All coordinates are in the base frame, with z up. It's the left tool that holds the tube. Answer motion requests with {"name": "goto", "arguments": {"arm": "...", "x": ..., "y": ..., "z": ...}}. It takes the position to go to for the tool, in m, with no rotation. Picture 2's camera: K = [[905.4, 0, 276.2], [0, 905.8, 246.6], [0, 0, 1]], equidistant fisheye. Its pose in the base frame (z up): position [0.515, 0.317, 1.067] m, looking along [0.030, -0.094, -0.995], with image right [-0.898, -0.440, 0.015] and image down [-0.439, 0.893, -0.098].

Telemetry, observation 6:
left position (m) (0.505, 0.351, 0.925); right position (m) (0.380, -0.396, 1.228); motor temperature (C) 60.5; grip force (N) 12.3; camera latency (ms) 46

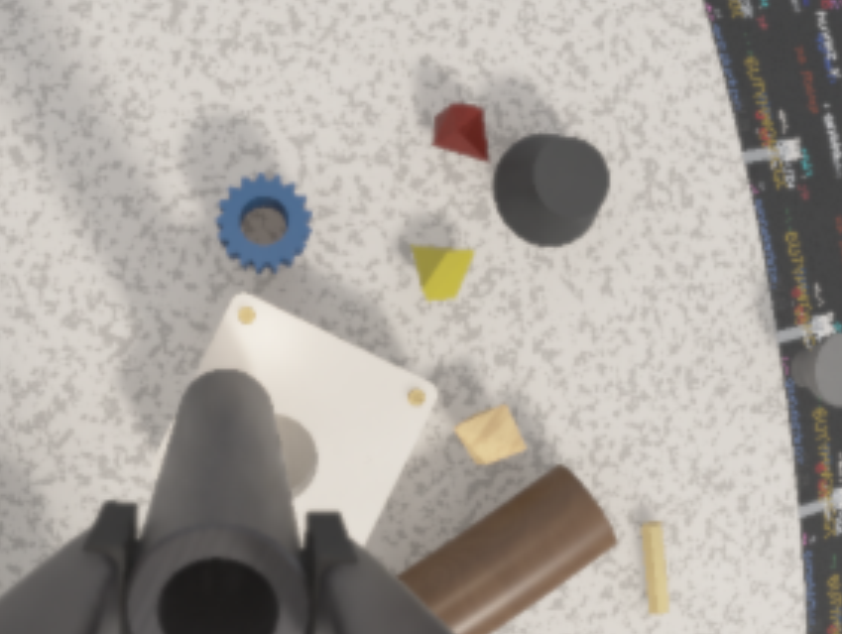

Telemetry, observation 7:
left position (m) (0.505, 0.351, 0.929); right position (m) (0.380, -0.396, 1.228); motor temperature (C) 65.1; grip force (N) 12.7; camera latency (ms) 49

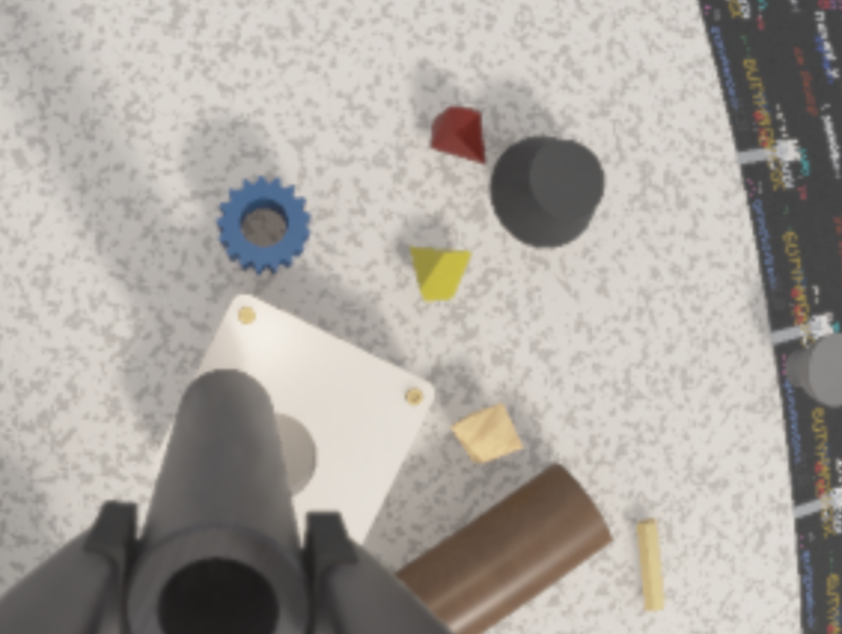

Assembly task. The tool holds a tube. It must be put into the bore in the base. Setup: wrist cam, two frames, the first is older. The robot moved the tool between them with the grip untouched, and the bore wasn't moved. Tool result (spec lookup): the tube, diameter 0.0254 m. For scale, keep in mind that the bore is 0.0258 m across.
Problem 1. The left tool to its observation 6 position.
{"name": "goto", "arguments": {"arm": "left", "x": 0.505, "y": 0.351, "z": 0.925}}
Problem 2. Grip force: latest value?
12.7 N
